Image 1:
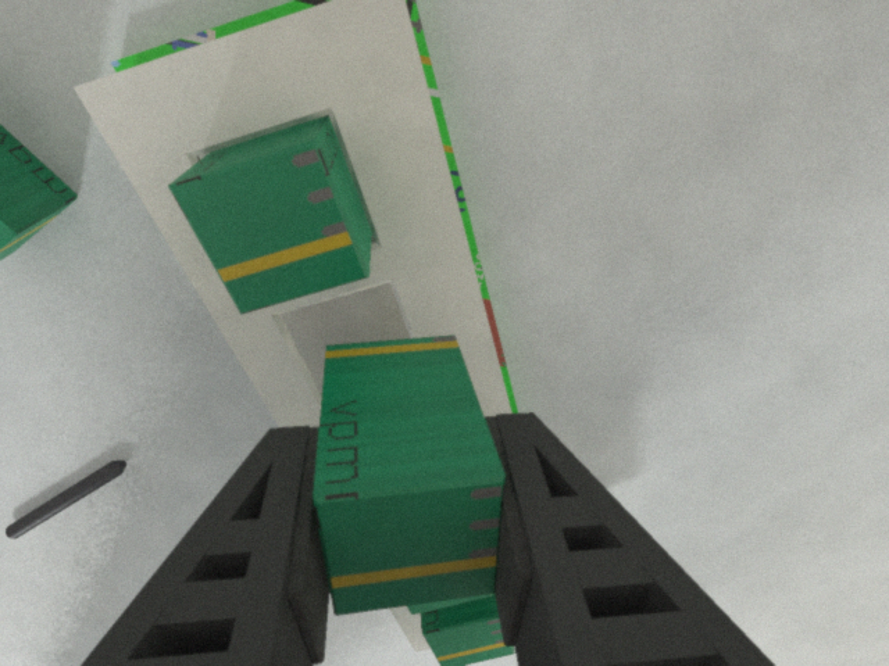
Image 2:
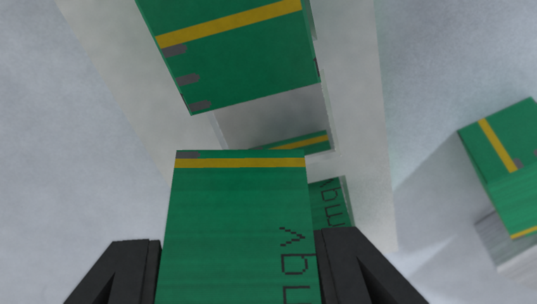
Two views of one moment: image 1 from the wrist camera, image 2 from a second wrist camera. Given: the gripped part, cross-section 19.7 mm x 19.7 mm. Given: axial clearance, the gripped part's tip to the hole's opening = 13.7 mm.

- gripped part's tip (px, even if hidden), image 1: [394, 390]
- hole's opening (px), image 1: [354, 347]
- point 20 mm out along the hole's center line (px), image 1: [347, 420]
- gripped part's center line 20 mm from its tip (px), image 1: [405, 481]
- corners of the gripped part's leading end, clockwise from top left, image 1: [329, 345], [451, 336], [450, 429], [341, 440]
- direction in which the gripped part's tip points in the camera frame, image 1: [-0.14, -0.48, 0.86]
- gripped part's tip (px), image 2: [241, 187]
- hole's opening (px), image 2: [275, 130]
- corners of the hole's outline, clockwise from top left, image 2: [206, 103], [319, 74], [336, 154], [239, 177]
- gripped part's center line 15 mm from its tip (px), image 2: [240, 265]
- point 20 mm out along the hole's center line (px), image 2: [288, 212]
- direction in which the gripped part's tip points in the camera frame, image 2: [-0.02, -0.72, 0.69]
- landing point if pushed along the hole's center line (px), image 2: [238, 133]
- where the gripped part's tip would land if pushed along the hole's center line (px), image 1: [393, 344]
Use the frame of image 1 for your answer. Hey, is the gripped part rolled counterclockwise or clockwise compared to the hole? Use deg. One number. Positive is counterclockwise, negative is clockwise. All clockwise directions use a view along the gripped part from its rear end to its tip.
-15
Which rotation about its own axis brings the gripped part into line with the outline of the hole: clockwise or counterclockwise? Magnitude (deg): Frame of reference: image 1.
counterclockwise, 15°
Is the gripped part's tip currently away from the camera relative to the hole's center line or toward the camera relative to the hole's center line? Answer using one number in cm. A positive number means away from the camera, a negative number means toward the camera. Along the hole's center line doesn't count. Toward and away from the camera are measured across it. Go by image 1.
-0.1
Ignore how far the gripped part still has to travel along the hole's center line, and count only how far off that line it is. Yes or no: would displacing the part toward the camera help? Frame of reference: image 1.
No
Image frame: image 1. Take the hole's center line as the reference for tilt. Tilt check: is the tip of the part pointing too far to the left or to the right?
left
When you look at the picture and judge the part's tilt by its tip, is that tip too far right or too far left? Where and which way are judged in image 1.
The tip is too far left.
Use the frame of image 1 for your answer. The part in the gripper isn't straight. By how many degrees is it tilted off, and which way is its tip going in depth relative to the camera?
3°, tip away from the camera
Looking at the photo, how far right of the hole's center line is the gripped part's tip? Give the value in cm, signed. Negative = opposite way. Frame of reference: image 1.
0.7
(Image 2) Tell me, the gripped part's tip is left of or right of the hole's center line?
left
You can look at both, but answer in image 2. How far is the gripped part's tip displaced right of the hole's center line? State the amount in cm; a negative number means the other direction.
-0.7
